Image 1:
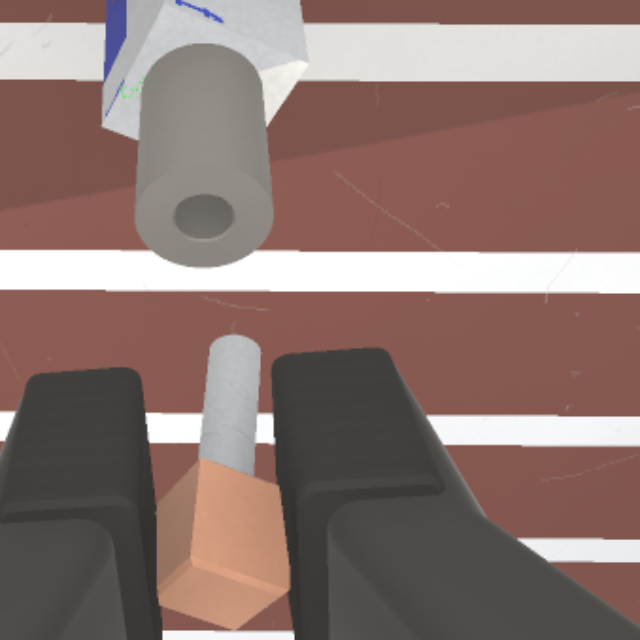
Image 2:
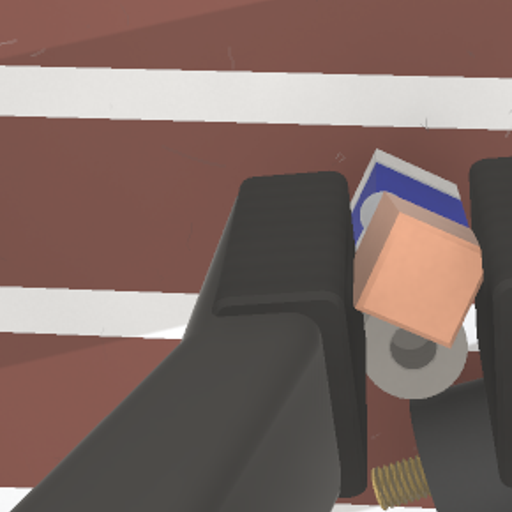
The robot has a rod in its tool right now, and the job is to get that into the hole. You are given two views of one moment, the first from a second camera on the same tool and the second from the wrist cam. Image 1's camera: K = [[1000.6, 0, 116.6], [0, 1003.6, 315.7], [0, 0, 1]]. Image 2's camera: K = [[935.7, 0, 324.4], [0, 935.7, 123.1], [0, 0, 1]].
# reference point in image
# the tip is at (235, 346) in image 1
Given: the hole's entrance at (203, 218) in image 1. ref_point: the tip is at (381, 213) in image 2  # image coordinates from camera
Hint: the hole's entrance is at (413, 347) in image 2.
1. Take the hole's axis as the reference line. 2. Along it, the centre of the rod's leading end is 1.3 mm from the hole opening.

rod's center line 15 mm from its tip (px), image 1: (225, 464)
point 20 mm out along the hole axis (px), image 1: (206, 383)
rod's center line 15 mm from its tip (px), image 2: (401, 243)
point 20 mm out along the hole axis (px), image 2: (427, 418)
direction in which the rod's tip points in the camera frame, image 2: [-0.07, -0.11, 0.99]
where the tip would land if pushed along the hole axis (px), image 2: (381, 210)
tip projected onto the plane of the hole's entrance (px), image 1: (235, 337)
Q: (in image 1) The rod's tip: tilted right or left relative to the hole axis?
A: right
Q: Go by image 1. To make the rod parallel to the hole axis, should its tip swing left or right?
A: left
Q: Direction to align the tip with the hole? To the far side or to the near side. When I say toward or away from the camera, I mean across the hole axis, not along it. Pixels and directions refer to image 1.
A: near side
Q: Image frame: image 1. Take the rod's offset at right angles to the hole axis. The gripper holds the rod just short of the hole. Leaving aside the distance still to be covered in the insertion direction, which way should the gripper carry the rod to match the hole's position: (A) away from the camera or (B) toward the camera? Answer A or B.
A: B
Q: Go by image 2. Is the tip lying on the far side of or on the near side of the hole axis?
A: near side
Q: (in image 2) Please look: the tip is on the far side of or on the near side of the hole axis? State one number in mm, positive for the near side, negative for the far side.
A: 17.4
